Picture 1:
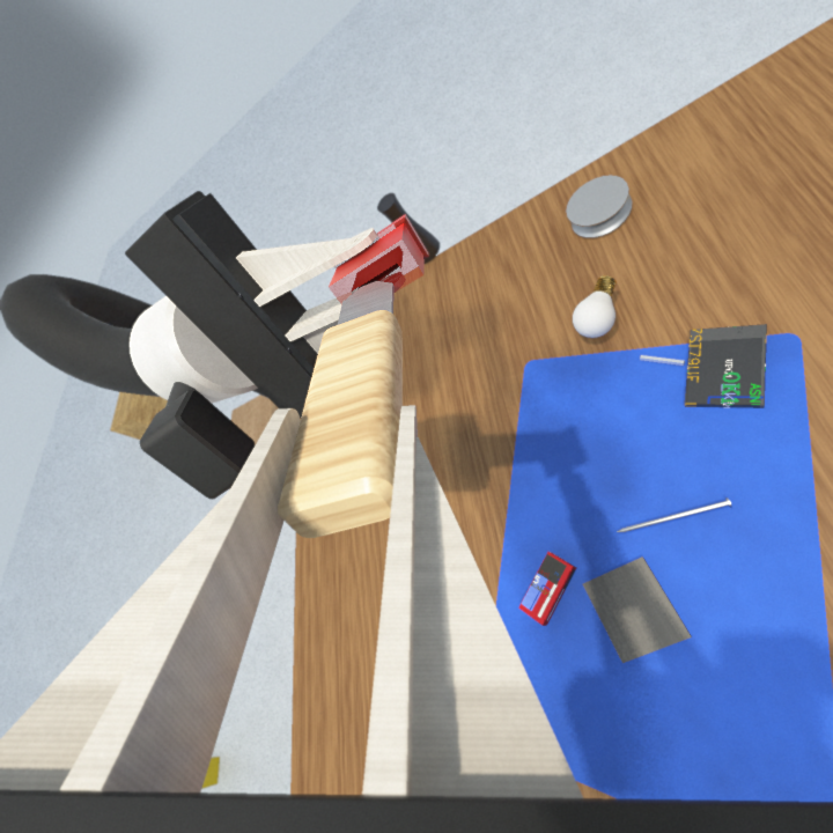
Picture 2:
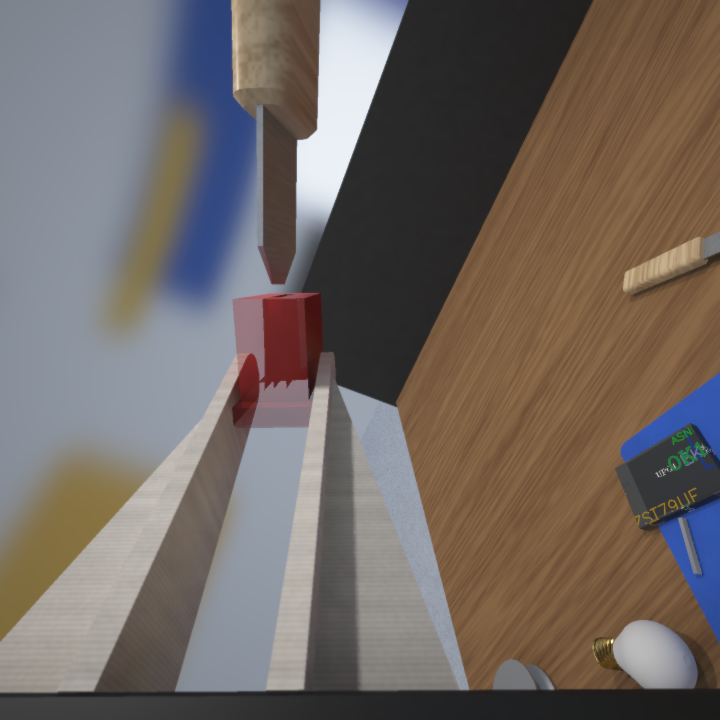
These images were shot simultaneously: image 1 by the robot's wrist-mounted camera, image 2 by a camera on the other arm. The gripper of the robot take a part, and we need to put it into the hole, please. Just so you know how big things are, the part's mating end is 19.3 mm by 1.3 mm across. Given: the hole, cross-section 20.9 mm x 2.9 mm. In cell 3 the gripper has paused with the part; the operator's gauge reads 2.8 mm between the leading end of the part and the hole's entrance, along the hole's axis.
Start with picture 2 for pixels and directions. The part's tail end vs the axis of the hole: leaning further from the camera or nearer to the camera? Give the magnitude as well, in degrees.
nearer, 1 degree
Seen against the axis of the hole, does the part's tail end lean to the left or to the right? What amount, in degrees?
right, 4 degrees
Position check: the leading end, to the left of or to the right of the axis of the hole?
left
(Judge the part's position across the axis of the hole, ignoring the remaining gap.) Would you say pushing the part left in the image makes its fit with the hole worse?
Yes
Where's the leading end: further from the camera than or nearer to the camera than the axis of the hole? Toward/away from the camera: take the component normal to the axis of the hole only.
nearer
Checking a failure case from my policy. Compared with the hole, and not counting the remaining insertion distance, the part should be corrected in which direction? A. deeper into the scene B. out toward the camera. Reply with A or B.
A
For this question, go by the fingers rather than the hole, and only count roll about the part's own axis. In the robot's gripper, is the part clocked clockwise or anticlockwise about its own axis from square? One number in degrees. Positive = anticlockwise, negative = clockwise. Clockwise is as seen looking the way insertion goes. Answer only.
18
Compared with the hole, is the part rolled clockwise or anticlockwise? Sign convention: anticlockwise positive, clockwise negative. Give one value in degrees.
-11
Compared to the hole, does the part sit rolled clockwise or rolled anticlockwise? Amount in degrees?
clockwise, 11 degrees
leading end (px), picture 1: (369,284)
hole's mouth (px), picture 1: (375,281)
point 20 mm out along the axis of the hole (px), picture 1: (370,303)
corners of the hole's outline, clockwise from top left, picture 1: (350,292), (396,262), (401,269), (355,298)
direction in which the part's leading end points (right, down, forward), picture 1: [-0.02, -0.65, 0.76]
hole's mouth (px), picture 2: (284,295)
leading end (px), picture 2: (278,284)
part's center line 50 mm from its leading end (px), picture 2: (279,47)
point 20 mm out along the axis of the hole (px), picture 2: (279,209)
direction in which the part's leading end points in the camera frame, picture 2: [-0.05, 0.98, 0.20]
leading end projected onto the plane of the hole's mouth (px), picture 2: (278,295)
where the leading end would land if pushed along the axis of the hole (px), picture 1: (369,282)
